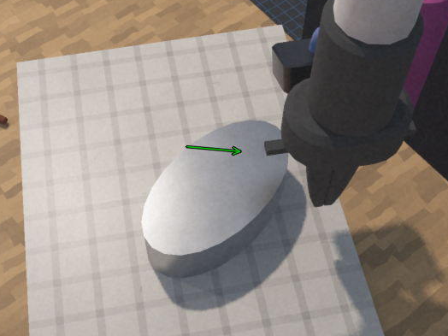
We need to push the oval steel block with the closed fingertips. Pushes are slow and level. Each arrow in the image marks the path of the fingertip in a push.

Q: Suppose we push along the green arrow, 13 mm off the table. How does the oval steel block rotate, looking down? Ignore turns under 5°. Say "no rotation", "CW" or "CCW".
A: CW
